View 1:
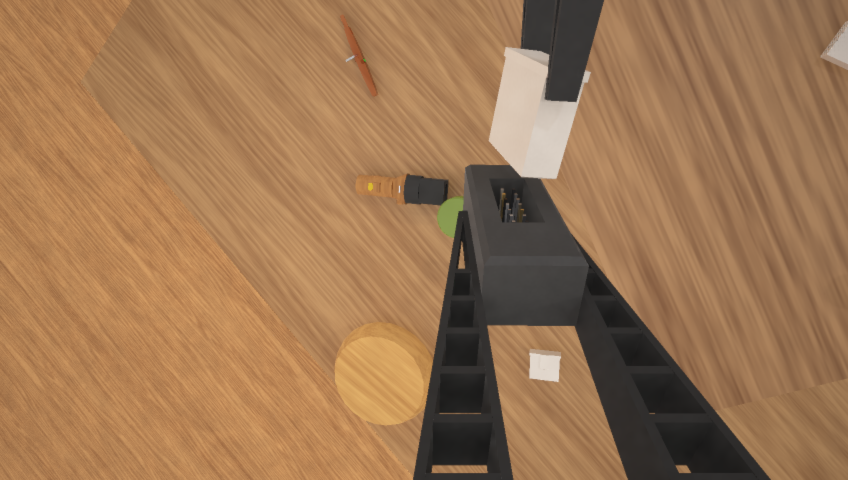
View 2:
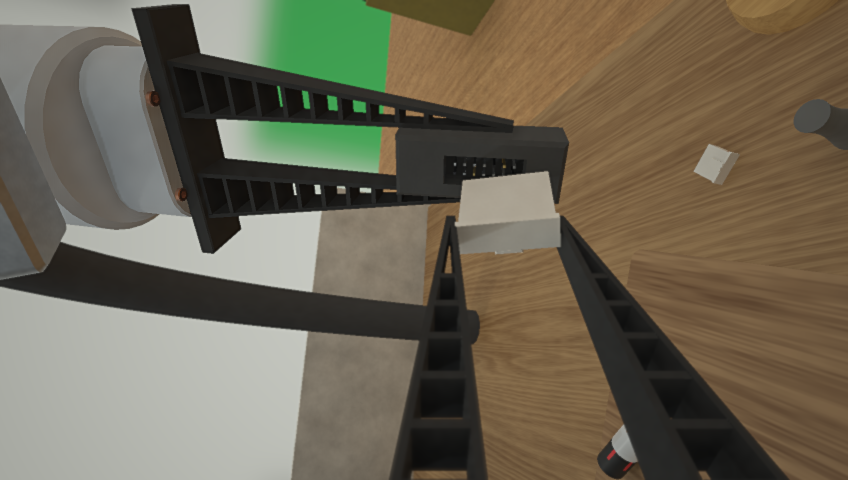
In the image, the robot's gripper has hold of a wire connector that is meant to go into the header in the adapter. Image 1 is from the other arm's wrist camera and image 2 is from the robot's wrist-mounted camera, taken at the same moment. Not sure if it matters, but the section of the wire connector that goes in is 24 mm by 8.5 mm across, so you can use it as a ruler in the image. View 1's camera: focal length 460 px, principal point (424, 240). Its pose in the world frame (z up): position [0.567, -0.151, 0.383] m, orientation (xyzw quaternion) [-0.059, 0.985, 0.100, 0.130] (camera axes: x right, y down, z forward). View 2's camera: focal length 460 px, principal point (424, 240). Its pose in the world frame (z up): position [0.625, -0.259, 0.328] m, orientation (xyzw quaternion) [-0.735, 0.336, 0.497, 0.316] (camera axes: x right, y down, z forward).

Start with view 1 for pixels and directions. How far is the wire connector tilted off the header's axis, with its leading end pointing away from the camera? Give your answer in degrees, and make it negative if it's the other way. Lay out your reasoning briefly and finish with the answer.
If it were straight, the wire connector would be seen about 70° from end-on
It's seen about 72° from end-on
Its rear end leans 72 - 70 = 2° away from the camera, so its leading end points toward the camera
Final answer: -2
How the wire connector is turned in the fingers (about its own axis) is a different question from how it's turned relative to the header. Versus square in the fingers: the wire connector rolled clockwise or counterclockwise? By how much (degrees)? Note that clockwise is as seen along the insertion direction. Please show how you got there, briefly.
Across its leading end, its midline runs from (503, 158) to (535, 160)
Square in the fingers, that would run from (502, 156) to (536, 161)
So it's rolled about 11° counterclockwise
Final answer: counterclockwise, 11°
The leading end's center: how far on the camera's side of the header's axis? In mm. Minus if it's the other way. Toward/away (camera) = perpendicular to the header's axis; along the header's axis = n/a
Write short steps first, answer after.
View 1: leading end at (519, 159), header at (514, 198)
View 2: leading end at (505, 188), header at (484, 172)
Let g be the gap along the axis, d the offset away from view 1's camera, and s the offset to the right in view 1
s ≈ 0.2 mm
In view 1 it looks 9.6 mm out along the axis: 0.91 g + 0.41 d = 9.6
In view 2 it looks 6.5 mm across the axis (right is positive): 0.97 d - 0.24 s = 6.5
Solving: g = 7.5 mm, d = 6.8 mm
Final answer: -6.8
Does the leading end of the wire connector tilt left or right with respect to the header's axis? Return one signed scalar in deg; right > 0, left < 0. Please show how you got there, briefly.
Leading end at (519, 159)
20 mm back along its center line: (540, 74)
If it were straight, that would be at (528, 73)
The difference has a component of 11.5 px right
At about 4.6 px/mm, that's 11.5 / 4.6 = 2.5 mm
Its rear end leans asin(2.5 / 20) = 7° that way, so its leading end points left
Final answer: -7
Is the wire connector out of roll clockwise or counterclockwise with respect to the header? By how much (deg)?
counterclockwise, 11°
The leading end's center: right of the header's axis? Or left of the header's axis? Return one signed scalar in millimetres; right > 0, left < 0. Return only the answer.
0.2
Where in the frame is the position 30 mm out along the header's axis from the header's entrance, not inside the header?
(528, 66)
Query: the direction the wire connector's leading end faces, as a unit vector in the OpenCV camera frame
[-0.13, 0.86, 0.49]
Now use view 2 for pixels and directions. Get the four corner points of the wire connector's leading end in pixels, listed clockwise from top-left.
(462, 180), (548, 170), (549, 196), (467, 204)
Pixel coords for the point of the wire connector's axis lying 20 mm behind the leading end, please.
(507, 228)
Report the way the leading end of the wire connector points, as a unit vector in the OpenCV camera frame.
[0.12, -0.61, 0.78]
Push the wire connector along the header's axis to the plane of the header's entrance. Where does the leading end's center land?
(505, 178)
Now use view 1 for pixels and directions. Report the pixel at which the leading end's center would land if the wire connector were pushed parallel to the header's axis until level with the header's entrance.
(516, 187)
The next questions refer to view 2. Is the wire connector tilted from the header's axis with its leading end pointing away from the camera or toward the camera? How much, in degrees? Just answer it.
toward, 7°
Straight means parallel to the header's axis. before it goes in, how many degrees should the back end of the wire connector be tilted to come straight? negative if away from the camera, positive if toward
+7°
